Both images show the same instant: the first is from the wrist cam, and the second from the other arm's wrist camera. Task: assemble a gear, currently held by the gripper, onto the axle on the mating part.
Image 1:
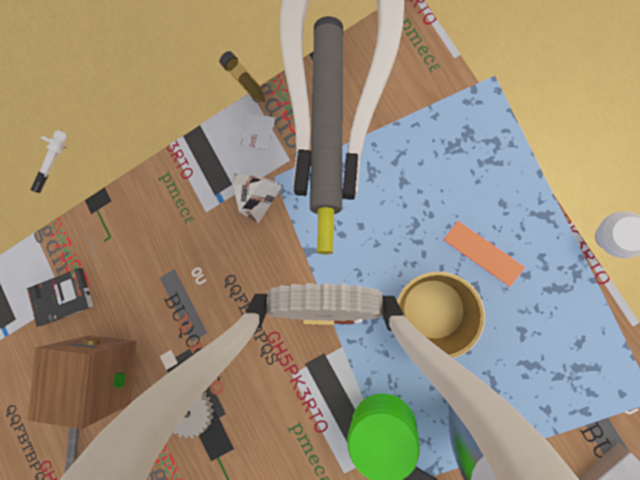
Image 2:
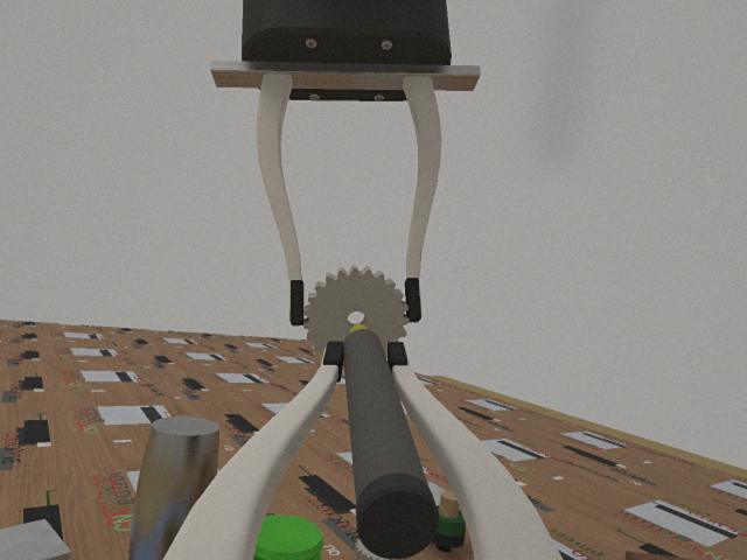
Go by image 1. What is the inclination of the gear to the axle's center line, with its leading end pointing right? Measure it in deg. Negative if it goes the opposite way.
0.0
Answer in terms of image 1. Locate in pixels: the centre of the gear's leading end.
(324, 292)
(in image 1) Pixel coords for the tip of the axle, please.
(325, 252)
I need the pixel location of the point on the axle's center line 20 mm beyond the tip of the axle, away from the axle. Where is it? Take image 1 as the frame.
(324, 303)
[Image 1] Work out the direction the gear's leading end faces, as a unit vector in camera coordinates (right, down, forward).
[0.02, -0.96, 0.27]
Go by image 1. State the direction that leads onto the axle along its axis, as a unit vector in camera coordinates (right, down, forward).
[0.02, -0.96, 0.27]
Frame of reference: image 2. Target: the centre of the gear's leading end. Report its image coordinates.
(356, 320)
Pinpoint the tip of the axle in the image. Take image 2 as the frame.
(359, 332)
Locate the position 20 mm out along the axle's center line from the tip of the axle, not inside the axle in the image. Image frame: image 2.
(356, 318)
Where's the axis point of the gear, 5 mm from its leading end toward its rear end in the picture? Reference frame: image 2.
(356, 317)
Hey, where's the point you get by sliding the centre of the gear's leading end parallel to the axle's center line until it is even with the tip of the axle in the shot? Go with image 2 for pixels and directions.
(359, 332)
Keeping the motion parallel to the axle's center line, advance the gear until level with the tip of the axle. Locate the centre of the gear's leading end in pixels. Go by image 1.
(325, 252)
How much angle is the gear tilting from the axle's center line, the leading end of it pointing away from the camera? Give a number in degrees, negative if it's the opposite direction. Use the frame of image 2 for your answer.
0.0
